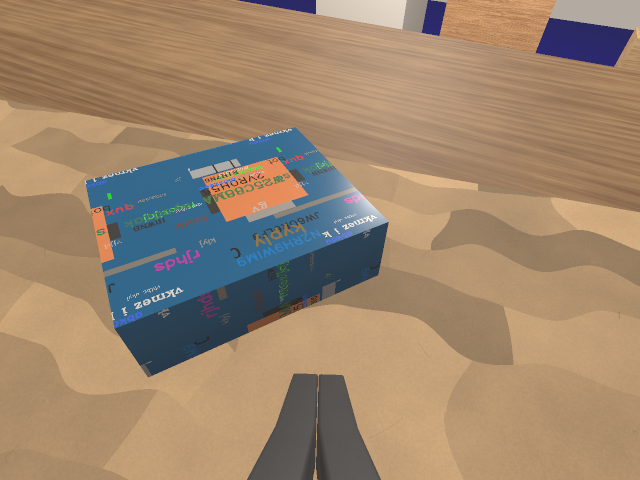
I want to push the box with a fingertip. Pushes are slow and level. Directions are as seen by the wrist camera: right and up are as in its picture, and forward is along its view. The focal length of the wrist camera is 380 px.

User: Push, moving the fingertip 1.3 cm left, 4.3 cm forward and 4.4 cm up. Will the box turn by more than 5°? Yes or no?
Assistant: Yes
